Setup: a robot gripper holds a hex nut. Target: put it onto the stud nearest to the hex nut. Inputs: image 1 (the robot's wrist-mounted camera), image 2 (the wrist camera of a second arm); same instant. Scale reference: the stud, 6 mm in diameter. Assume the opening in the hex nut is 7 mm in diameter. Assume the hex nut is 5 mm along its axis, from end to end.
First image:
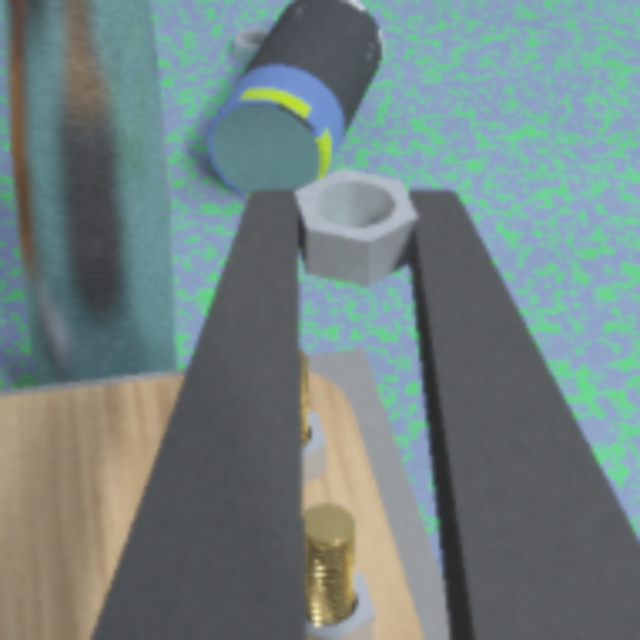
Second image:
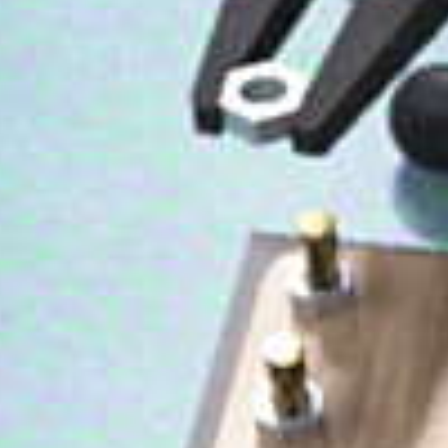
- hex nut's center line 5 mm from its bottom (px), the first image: x=355, y=204
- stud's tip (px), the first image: x=327, y=522
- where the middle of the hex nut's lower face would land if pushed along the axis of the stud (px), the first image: x=343, y=554
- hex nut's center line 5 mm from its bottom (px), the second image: x=263, y=91

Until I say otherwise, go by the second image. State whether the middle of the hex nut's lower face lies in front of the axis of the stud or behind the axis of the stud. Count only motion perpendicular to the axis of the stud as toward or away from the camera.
behind

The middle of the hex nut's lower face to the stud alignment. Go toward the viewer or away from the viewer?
toward
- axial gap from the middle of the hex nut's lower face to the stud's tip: 0.0386 m
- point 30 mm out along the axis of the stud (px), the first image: x=333, y=296
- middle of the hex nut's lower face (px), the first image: x=353, y=251
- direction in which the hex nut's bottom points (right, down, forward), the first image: [0.00, 0.84, 0.53]
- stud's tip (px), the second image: x=283, y=347
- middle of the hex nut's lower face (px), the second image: x=266, y=120
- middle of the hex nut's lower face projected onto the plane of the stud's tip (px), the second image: x=285, y=324
